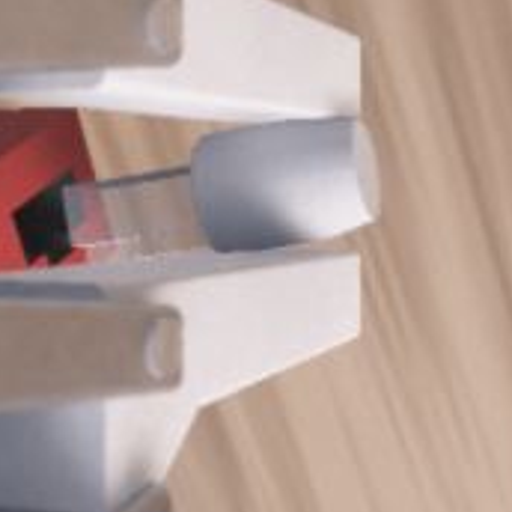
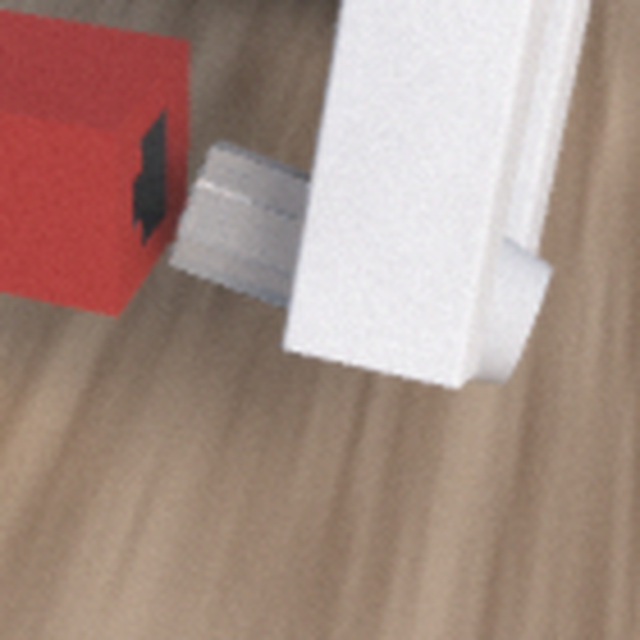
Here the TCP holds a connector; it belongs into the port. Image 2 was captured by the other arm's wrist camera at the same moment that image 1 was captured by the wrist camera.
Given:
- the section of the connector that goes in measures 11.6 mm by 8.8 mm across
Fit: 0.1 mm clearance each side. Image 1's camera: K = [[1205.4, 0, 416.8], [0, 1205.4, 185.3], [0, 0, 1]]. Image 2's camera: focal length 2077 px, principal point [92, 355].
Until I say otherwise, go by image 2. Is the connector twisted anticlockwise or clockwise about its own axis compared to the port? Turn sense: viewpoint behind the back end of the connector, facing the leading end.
Clockwise
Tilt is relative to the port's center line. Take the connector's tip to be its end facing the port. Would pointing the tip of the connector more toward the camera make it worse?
Yes
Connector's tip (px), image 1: [88, 217]
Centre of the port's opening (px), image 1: [50, 216]
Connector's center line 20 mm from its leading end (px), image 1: [256, 188]
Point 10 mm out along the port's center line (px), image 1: [125, 217]
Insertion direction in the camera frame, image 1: [-0.94, -0.01, 0.35]
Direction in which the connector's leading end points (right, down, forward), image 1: [-0.97, 0.16, 0.17]
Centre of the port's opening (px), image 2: [154, 177]
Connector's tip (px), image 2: [192, 201]
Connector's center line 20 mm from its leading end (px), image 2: [396, 276]
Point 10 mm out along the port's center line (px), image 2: [256, 197]
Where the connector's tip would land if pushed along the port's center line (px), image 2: [151, 193]
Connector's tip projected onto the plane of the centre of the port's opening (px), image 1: [58, 216]
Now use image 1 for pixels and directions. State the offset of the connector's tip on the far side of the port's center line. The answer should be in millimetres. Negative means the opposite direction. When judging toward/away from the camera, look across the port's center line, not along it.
1.4
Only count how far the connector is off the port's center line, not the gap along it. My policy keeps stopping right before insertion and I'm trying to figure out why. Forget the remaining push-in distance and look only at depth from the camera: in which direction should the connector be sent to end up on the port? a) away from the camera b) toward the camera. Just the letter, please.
b
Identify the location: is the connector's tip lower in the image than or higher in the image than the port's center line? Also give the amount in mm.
0.0 mm
